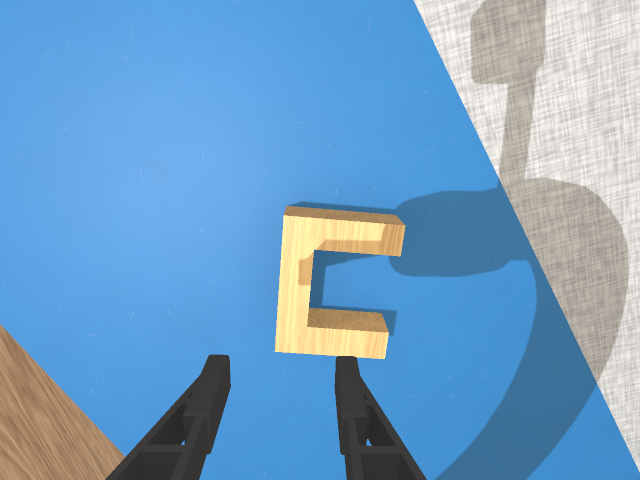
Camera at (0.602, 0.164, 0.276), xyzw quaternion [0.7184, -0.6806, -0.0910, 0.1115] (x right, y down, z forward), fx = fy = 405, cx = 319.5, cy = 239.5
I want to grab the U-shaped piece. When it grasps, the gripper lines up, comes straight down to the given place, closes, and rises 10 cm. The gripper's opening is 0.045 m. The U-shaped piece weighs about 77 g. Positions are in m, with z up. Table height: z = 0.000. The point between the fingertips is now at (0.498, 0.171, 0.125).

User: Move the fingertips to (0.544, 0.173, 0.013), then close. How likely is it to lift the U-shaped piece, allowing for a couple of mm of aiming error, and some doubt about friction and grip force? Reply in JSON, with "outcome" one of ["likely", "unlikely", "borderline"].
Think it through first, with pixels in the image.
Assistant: Open fingertips: (259, 209) and (327, 211)
Their height above the table: 0.013 m
Way in: a finger hits the U-shaped piece at (329, 228).
Answer: {"outcome": "unlikely"}

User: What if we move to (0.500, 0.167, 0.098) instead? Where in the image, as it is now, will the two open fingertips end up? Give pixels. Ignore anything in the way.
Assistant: (248, 334) and (340, 335)

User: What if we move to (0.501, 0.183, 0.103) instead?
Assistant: (213, 337) and (307, 338)

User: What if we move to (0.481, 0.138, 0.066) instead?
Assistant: (305, 338) and (382, 339)

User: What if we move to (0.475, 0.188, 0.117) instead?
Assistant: (196, 402) and (294, 403)

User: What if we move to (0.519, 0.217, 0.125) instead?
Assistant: (117, 322) and (228, 323)

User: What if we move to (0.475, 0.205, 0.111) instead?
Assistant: (163, 392) and (258, 393)

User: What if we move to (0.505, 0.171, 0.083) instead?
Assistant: (245, 312) and (331, 313)

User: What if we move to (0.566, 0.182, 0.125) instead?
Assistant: (200, 214) and (318, 217)
